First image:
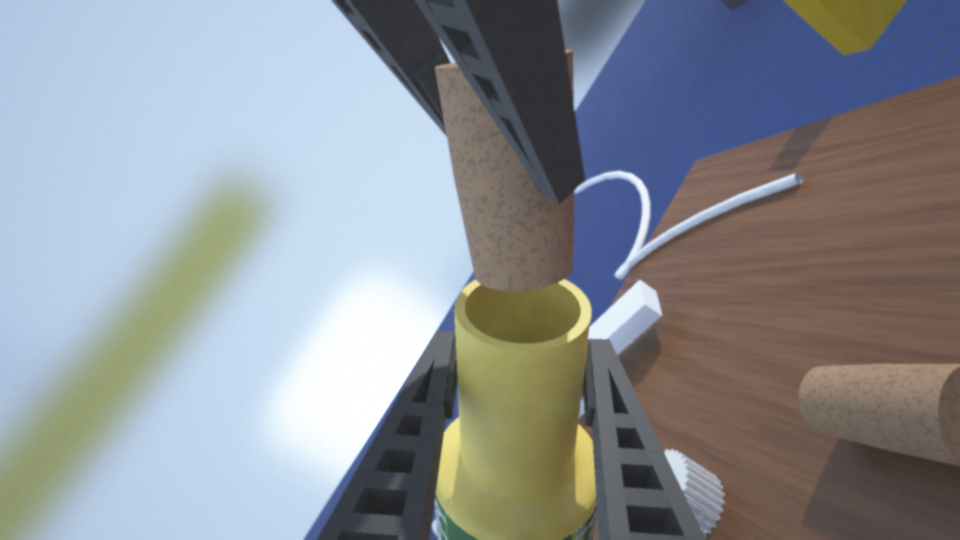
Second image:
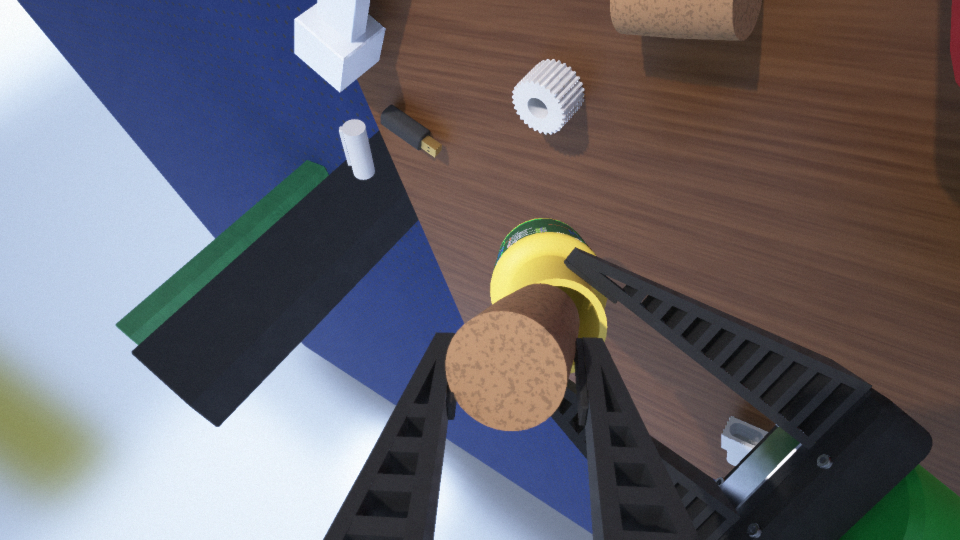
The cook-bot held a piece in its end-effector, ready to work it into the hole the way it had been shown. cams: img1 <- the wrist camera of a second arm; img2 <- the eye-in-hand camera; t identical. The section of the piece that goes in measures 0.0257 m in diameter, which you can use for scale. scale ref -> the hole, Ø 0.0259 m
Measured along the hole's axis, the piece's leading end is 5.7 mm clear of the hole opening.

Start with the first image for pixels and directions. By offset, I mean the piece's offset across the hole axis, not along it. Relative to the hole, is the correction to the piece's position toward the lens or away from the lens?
Toward the lens
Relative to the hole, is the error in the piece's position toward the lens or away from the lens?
Away from the lens
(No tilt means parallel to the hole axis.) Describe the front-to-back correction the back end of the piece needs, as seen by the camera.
Leaning toward the camera
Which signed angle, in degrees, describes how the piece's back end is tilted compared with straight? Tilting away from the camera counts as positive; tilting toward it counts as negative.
+10°
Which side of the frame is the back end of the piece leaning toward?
Left
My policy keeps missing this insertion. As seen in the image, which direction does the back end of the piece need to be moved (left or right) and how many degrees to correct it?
Right, 7 degrees
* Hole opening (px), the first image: (522, 306)
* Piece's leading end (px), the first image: (523, 270)
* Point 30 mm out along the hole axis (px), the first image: (527, 182)
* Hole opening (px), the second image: (556, 327)
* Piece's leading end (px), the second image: (541, 320)
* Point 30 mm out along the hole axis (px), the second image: (563, 360)
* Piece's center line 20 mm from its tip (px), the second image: (527, 339)
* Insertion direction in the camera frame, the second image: [0.07, -0.17, 0.98]
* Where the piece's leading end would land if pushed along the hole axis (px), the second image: (540, 315)
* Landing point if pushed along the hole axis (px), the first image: (522, 290)
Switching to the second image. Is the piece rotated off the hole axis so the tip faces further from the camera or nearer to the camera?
Further
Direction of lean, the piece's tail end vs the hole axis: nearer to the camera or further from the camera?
Nearer
